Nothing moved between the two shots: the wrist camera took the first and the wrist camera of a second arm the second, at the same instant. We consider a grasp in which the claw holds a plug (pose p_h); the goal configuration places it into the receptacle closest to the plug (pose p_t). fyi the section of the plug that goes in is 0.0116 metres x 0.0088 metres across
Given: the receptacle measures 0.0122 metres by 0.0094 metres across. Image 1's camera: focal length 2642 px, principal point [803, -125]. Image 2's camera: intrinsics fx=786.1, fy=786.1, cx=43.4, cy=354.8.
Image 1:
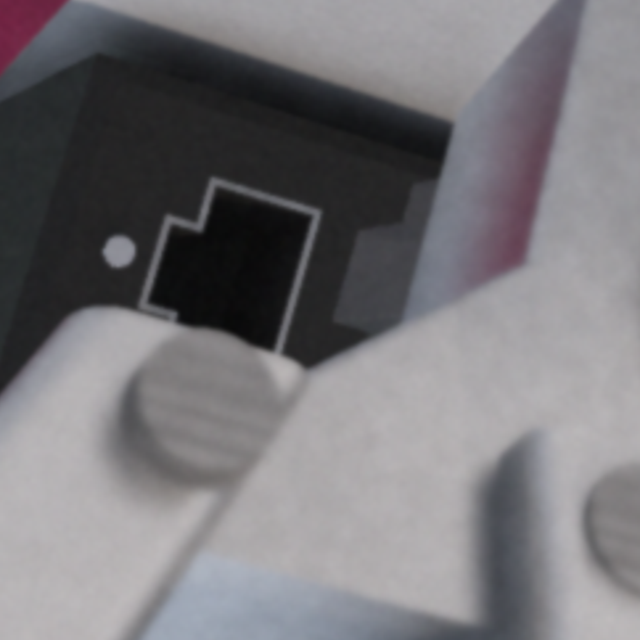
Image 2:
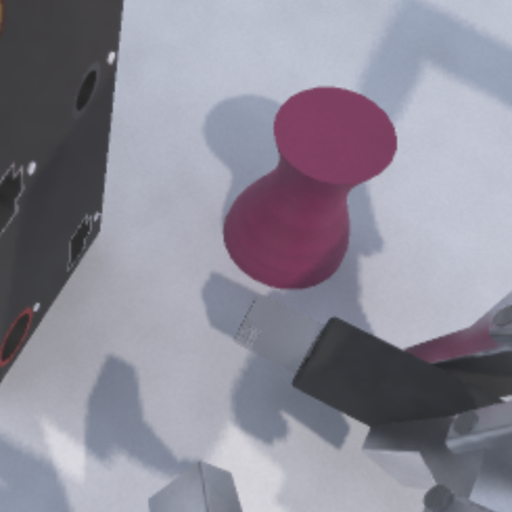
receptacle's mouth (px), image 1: [239, 286]
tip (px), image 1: [436, 305]
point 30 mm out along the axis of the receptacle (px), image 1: [387, 263]
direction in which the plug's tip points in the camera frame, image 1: [-0.49, 0.17, 0.86]
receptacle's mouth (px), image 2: [77, 243]
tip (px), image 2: [245, 317]
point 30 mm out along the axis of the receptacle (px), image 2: [197, 302]
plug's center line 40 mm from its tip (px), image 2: [426, 409]
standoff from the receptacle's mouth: 4.1 cm
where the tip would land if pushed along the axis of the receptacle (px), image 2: [78, 236]
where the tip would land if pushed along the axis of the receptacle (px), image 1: [225, 329]
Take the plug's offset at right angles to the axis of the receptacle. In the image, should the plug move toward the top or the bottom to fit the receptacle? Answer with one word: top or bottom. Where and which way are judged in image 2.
bottom
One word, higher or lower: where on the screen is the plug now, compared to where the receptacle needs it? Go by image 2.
higher
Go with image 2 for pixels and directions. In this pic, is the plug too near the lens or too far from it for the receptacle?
Too near
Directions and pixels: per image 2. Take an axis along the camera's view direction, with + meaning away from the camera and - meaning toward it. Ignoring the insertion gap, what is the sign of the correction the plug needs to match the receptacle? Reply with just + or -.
+
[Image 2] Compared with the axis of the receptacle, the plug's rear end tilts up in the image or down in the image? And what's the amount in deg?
down, 1 degree
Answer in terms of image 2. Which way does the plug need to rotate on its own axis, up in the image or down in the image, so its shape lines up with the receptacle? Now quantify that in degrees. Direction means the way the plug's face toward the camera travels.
down, 1 degree
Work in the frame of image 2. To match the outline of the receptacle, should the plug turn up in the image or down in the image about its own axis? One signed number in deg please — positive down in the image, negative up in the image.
1
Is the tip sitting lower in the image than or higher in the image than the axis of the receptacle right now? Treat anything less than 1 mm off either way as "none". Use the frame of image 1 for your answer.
lower
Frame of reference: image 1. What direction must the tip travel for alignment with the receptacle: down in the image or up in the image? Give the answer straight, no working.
up
